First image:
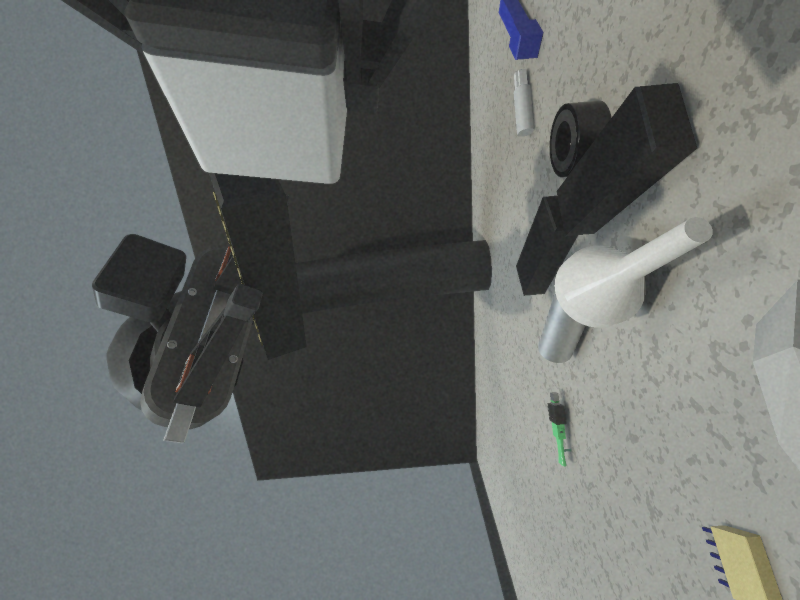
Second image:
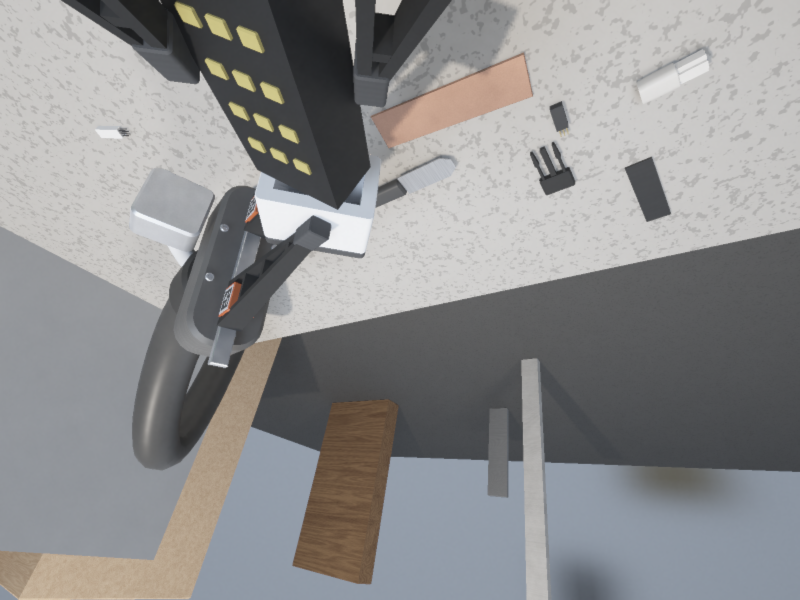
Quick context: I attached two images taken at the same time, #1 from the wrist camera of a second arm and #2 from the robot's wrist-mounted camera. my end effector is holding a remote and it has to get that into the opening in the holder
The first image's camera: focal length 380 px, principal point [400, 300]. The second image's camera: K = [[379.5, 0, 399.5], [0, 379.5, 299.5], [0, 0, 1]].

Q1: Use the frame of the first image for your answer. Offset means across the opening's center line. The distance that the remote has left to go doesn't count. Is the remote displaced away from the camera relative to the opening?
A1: Yes

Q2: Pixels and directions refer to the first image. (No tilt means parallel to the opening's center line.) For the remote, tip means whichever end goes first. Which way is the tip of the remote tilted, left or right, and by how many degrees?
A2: Right, 5 degrees

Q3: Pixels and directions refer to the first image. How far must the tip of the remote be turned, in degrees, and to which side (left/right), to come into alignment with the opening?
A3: 5 degrees, left

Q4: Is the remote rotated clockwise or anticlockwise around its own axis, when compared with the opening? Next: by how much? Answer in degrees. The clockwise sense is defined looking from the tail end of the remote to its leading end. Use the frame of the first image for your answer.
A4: clockwise, 26°

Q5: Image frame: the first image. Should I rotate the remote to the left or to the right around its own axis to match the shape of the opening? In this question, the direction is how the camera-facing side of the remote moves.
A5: left

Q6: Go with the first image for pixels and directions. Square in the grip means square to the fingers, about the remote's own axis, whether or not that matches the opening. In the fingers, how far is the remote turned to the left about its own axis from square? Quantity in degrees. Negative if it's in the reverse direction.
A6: -29

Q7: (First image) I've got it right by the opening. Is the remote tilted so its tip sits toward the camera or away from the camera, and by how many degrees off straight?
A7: Tip away from the camera, 13°

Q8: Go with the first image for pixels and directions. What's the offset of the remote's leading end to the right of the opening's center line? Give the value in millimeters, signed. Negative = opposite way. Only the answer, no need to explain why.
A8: -16.4

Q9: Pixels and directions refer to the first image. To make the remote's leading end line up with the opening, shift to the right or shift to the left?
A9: right
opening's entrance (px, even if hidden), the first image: [284, 110]
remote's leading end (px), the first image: [241, 167]
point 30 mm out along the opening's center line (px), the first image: [298, 184]
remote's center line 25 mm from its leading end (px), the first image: [254, 225]
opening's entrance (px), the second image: [321, 176]
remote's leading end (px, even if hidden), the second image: [314, 171]
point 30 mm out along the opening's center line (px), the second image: [322, 119]
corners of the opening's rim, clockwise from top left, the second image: [283, 147], [366, 164], [360, 205], [272, 188]
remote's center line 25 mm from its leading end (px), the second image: [291, 109]
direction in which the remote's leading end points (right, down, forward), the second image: [0.05, 0.37, 0.93]
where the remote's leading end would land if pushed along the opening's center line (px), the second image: [315, 211]
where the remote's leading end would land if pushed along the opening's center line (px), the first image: [217, 102]
